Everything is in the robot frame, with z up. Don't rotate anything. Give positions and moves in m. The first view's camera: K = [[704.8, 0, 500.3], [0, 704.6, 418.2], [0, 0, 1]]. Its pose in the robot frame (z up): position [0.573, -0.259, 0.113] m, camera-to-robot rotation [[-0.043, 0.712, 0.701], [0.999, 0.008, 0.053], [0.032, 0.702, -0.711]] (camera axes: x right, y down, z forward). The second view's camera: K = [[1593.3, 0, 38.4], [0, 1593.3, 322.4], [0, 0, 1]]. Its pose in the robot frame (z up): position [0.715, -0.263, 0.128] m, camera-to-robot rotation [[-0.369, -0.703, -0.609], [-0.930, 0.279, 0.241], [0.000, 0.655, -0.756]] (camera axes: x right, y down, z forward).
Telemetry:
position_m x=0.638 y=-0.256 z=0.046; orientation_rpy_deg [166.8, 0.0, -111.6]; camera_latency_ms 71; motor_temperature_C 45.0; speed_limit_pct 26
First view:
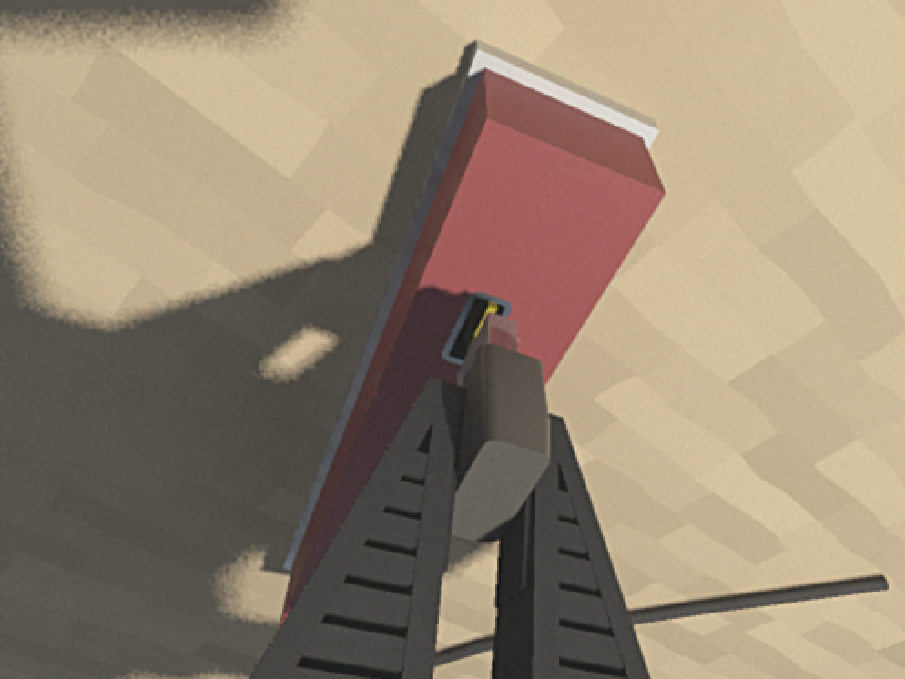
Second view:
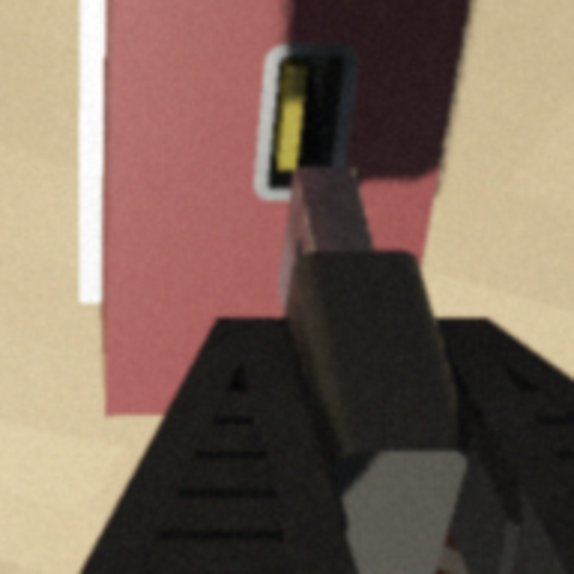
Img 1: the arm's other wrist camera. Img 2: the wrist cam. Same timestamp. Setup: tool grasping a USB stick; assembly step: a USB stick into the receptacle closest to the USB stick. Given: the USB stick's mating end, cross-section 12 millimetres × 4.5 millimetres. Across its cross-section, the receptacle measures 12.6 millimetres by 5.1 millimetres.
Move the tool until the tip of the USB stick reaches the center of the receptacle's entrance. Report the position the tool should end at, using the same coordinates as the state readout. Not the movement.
x=0.641 y=-0.257 z=0.038
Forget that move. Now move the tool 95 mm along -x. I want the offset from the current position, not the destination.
x=-0.095 y=0.000 z=0.000
